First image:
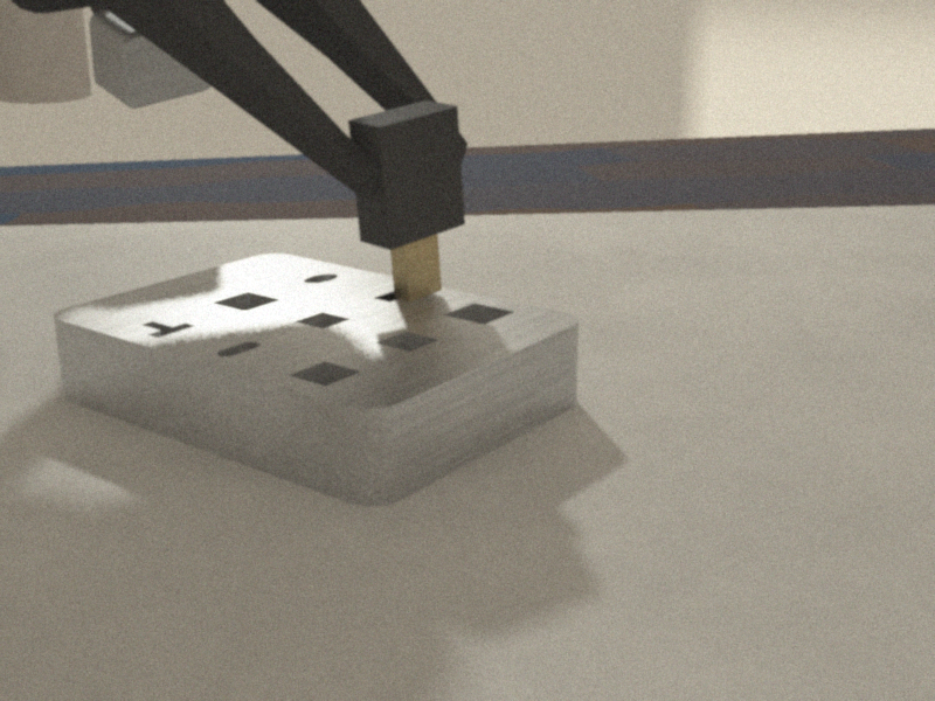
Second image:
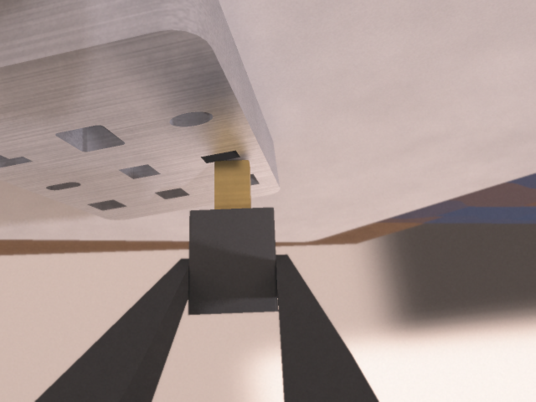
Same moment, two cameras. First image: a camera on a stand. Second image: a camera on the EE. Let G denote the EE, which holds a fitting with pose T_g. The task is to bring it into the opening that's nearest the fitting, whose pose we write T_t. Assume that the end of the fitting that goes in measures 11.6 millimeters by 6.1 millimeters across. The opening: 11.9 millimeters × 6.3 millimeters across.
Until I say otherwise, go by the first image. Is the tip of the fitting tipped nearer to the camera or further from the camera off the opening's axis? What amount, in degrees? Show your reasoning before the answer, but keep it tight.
If it were straight, the fitting would be seen about 74° from end-on
It's seen about 69° from end-on
Its tail end leans 74 - 69 = 5° nearer to the camera, so its tip points further from the camera
Answer: 5° further

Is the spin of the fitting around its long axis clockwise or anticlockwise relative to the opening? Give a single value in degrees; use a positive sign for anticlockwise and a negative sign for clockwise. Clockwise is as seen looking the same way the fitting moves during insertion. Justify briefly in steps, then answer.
Across its tip, its midline runs from [402, 300] to [433, 288]
Matched to the opening, that would run from [405, 300] to [431, 287]
So it's rolled about 8° clockwise
Answer: -8

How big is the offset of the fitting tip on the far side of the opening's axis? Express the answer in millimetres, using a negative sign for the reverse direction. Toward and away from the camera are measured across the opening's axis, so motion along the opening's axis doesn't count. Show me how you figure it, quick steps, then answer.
The first image: tip at [418, 294], opening at [396, 295]
The second image: tip at [232, 163], opening at [220, 157]
Let g be the gap along the axis, d the offset away from the first image's camera, and s the offset to the right in the first image
s ≈ 6.0 mm
In the first image it looks 0.1 mm out along the axis: 0.96 g + 0.28 d = 0.1
In the second image it looks 2.5 mm out along the axis: 0.92 g - 0.31 d + 0.22 s = 2.5
Solving: g = 0.7 mm, d = -1.9 mm
Answer: -1.9

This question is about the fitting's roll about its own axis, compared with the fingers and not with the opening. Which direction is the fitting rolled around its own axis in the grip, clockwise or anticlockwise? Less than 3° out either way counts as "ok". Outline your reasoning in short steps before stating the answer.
Across its tip, its midline runs from [402, 300] to [433, 288]
Square in the fingers, that would run from [402, 300] to [433, 288]
So it's rolled about 0°
Answer: ok
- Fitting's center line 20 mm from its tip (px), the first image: [412, 222]
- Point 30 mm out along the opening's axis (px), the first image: [393, 185]
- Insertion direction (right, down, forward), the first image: [0.01, 0.95, 0.32]
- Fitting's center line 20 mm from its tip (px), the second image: [233, 220]
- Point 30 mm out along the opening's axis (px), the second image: [229, 247]
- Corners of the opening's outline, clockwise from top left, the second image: [200, 156], [235, 150], [240, 157], [206, 163]
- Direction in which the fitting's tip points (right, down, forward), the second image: [-0.04, -0.96, 0.27]
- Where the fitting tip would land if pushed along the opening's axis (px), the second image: [232, 161]
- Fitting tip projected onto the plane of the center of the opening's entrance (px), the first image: [418, 296]
